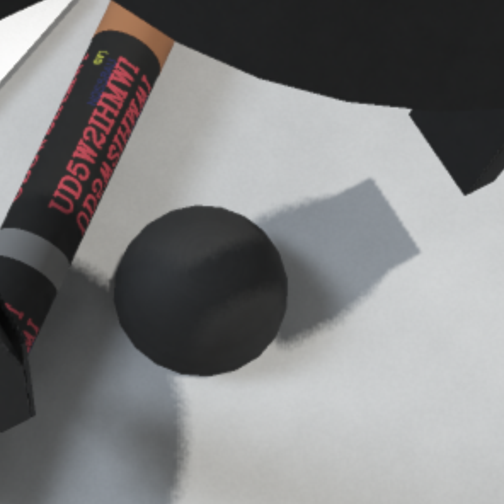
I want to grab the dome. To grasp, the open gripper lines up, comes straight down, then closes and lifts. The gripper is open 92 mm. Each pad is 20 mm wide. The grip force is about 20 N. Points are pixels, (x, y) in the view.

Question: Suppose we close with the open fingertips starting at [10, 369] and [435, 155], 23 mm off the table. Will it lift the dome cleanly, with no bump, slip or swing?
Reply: No
